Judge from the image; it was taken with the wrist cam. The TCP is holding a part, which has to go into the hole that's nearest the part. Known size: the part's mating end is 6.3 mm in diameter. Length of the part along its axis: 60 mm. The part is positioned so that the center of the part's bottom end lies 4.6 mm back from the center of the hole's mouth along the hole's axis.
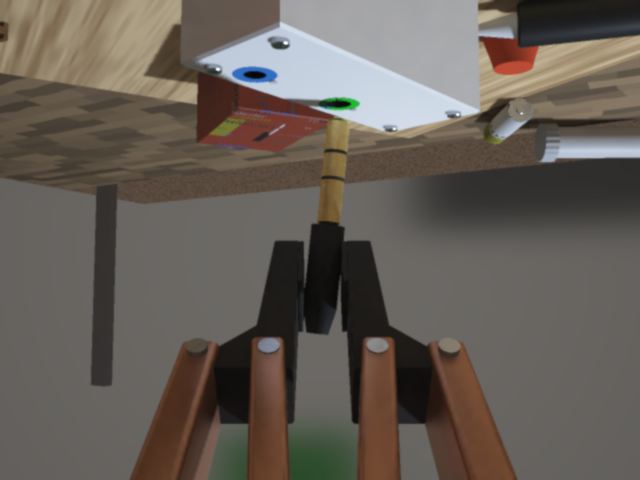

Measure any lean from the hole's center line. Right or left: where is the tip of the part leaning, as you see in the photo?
right
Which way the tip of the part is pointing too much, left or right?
It points too much to the right.
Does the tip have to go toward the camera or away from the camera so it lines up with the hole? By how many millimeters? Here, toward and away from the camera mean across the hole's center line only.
0 mm
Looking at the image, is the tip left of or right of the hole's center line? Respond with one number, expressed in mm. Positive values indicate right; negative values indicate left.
0
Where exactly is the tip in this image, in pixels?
[338, 120]
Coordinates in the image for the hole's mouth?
[338, 104]
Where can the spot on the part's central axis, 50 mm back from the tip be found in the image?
[320, 298]
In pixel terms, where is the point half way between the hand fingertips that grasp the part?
[322, 266]
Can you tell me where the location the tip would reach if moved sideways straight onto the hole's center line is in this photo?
[339, 119]
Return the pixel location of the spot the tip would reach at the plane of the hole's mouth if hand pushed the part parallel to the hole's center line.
[338, 104]
